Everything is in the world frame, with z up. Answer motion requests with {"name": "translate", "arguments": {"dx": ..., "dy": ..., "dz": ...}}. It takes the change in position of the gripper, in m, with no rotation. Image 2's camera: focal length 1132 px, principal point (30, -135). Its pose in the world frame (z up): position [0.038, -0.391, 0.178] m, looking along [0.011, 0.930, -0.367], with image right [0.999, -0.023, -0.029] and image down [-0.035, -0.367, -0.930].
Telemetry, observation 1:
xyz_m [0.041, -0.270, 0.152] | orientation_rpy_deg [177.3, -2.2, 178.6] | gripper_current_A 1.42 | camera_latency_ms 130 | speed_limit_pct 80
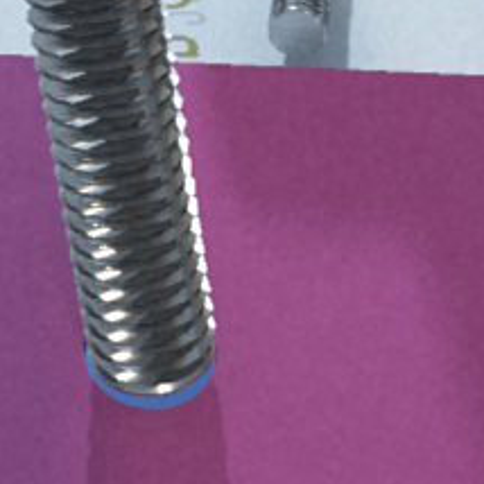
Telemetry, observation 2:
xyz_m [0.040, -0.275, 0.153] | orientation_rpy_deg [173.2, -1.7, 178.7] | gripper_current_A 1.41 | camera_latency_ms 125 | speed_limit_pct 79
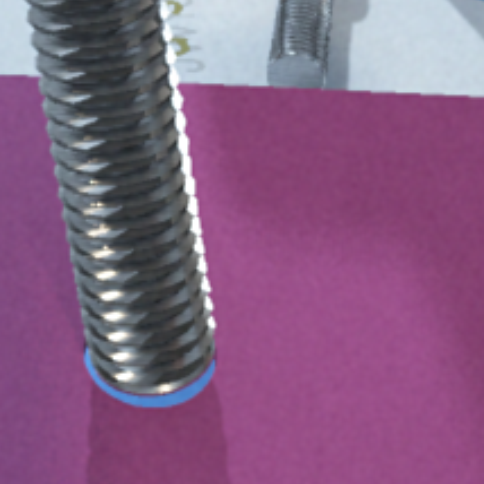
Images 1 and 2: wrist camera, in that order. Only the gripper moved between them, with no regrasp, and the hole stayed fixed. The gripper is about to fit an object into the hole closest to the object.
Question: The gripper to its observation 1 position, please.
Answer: {"name": "translate", "arguments": {"dx": 0.001, "dy": 0.005, "dz": -0.001}}
